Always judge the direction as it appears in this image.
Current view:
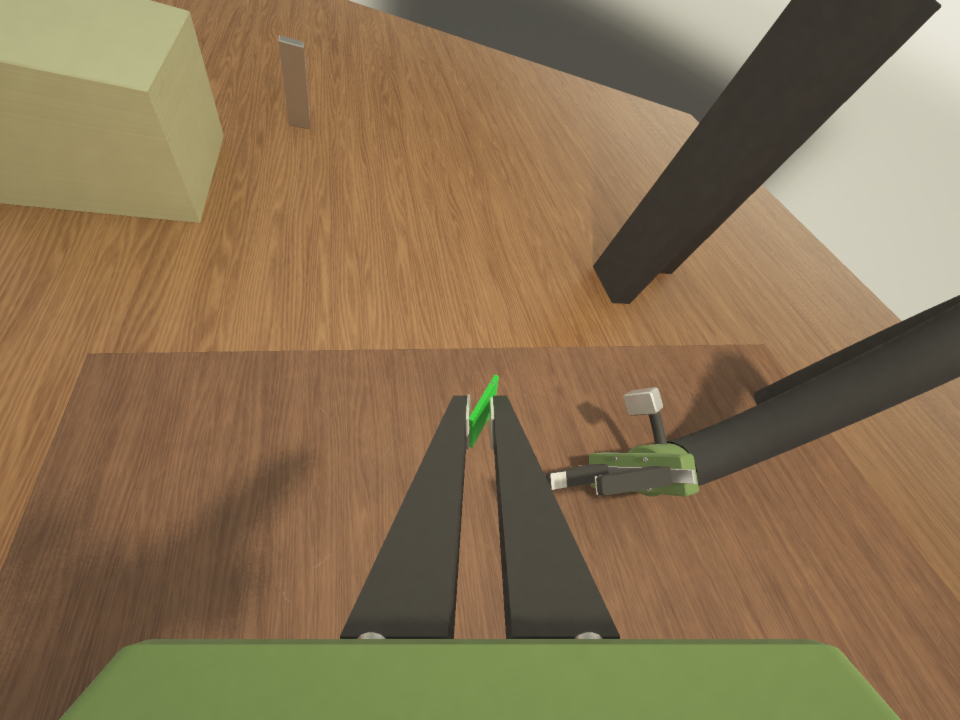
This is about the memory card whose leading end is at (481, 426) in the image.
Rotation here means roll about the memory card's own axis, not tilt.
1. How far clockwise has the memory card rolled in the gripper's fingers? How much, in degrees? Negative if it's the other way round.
28
